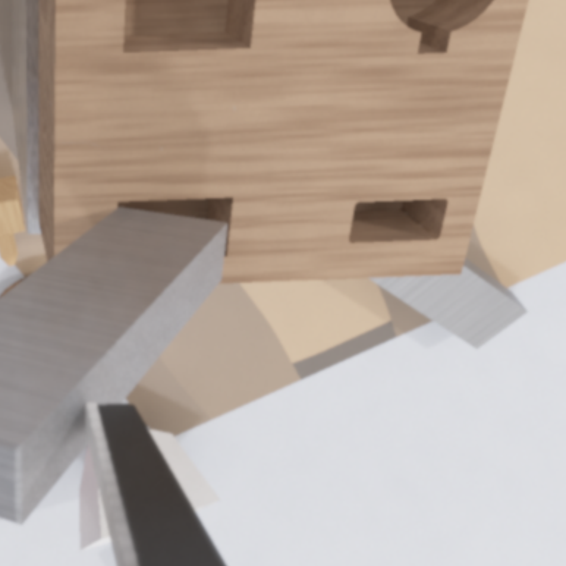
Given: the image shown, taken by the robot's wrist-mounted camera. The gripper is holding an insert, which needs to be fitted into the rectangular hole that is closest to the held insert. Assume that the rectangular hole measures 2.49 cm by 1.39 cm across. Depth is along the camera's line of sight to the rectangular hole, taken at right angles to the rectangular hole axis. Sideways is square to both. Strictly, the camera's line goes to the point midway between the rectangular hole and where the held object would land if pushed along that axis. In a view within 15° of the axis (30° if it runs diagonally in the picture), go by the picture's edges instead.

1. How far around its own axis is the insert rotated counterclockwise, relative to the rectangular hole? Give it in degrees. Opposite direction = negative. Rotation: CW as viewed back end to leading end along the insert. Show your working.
Across its leading end, its midline runs from (120, 234) to (222, 250)
Matched to the rectangular hole, that would run from (120, 234) to (222, 250)
So it's rolled about 0°
Final answer: 0
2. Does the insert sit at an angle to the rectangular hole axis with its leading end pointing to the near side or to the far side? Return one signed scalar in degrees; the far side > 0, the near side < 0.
+18
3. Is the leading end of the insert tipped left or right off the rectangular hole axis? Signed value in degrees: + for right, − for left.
+25
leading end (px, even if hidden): (170, 242)
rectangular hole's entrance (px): (173, 229)
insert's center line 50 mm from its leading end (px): (72, 336)
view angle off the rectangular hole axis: 25°
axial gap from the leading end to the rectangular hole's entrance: 6.0 mm
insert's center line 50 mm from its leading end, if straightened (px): (235, 358)
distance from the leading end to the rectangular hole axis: 1.9 mm
